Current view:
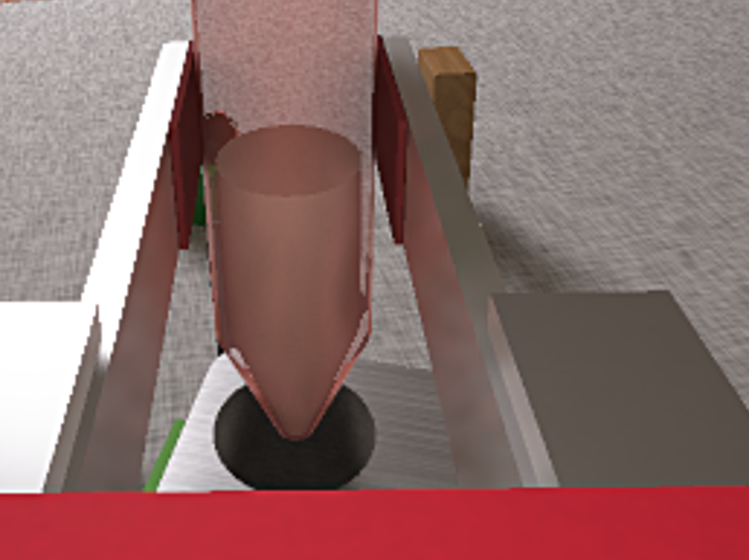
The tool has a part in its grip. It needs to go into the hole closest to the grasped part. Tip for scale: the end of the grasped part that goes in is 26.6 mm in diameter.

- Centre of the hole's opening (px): x=294, y=429
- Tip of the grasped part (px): x=295, y=426
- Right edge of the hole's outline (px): x=375, y=428
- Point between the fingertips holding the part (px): x=286, y=91
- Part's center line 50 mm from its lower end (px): x=289, y=190
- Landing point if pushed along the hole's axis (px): x=296, y=434
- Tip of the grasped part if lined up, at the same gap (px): x=293, y=421
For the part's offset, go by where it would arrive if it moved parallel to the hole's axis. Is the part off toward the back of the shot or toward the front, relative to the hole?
Toward the front
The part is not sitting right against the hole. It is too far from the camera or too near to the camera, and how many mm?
Too near to the camera, by 1 mm.
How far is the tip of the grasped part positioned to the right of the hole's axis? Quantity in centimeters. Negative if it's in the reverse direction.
0.0
